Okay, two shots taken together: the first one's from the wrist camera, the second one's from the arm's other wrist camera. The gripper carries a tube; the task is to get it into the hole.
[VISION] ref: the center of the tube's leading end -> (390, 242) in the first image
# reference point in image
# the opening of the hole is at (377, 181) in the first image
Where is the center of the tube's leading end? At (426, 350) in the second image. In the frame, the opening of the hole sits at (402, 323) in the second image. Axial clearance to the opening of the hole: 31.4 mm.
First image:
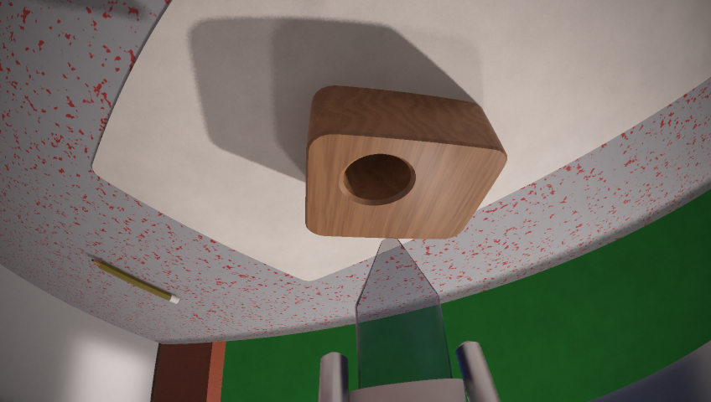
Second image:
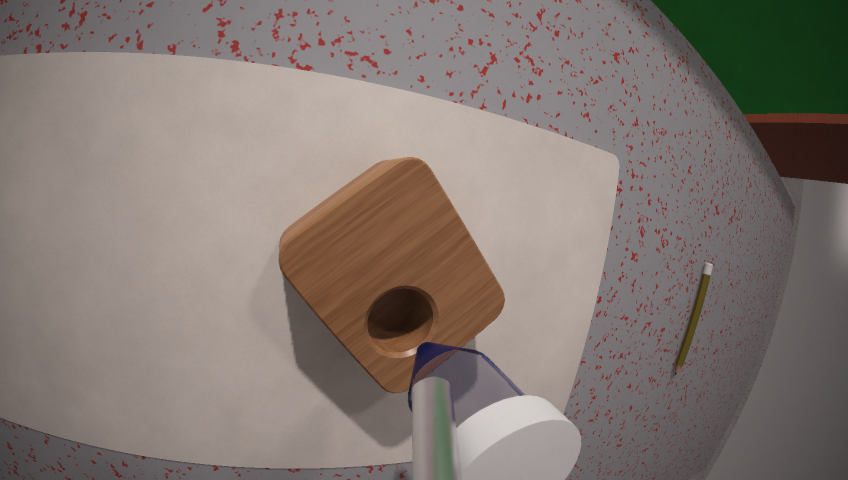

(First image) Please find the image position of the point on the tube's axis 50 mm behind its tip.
(404, 373)
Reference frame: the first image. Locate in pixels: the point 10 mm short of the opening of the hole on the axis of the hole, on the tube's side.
(379, 199)
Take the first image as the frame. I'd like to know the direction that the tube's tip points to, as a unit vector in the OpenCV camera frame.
[-0.03, -0.73, 0.69]
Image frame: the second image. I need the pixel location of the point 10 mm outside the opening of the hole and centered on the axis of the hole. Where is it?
(410, 332)
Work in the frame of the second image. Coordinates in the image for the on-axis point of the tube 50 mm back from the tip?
(489, 439)
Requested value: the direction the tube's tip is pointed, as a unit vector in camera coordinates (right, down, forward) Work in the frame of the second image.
[-0.30, -0.19, 0.93]
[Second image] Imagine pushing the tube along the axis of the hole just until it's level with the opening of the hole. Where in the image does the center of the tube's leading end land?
(399, 319)
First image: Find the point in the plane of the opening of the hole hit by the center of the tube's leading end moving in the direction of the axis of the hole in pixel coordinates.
(382, 181)
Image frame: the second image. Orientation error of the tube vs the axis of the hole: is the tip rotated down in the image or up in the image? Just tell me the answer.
up
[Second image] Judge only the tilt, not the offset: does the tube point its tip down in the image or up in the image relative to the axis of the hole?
up
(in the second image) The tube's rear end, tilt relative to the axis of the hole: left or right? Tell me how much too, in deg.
left, 2.8°
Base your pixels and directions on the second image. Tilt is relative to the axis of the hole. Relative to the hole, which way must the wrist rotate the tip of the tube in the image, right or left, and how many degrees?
Left, 2.8 degrees
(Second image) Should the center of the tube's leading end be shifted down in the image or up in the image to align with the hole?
down
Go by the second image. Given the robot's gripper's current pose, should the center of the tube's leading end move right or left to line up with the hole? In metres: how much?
right, 0.0014 m
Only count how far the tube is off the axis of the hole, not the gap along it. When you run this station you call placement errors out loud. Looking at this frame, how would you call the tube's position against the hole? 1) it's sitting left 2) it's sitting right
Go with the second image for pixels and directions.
1
